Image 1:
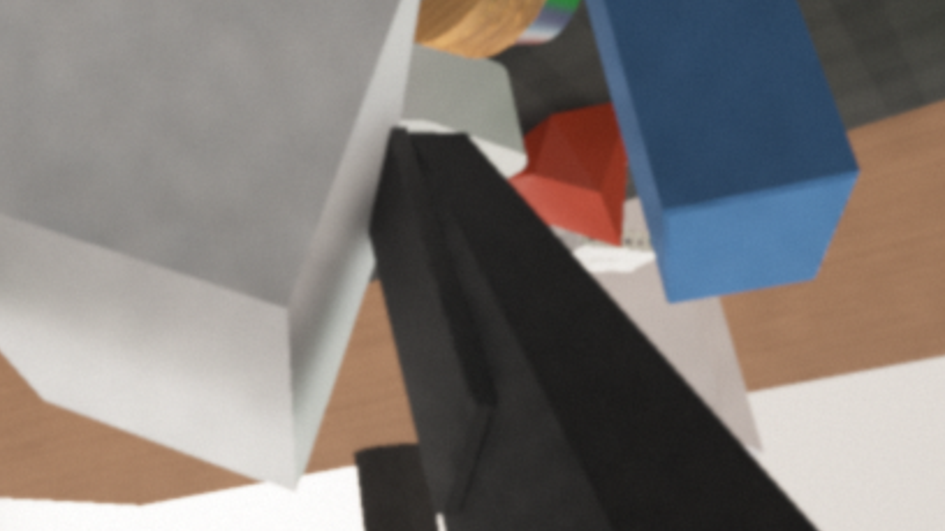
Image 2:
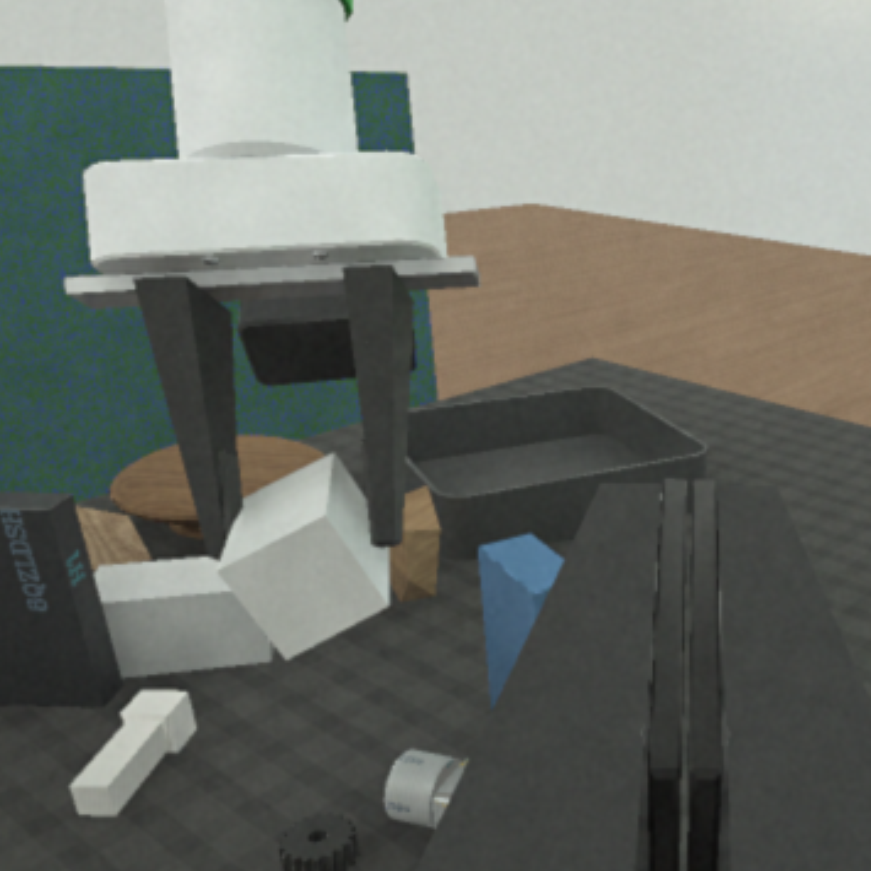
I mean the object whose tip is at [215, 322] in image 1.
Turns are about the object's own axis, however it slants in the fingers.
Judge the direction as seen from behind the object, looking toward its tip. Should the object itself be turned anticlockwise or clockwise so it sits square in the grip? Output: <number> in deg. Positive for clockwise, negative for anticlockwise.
-22

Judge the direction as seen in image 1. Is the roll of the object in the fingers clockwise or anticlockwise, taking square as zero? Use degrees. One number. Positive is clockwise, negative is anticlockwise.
+22
